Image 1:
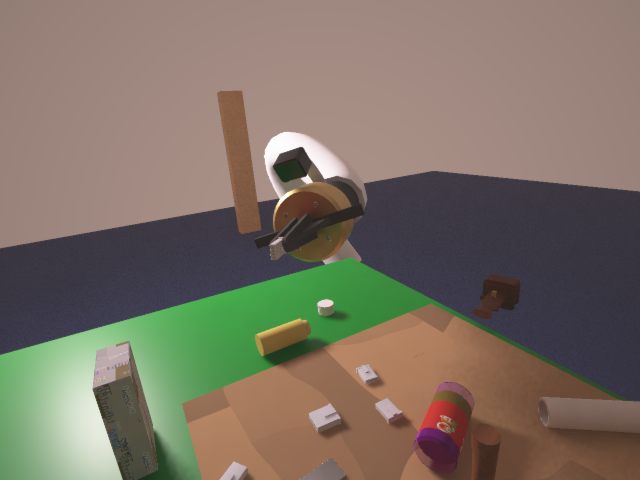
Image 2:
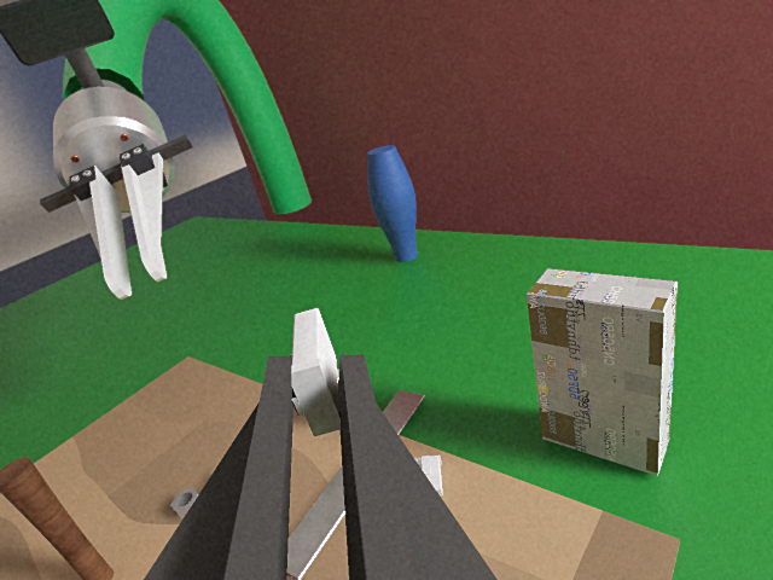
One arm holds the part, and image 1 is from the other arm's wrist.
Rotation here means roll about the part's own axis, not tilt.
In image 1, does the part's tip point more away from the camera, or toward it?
Toward
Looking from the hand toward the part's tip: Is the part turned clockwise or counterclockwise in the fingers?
Counterclockwise
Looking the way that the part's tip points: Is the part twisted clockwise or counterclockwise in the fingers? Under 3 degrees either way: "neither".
Counterclockwise
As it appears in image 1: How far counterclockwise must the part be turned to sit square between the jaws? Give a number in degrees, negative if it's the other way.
18
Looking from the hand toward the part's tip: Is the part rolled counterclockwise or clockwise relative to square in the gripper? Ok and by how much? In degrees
Counterclockwise, 18 degrees
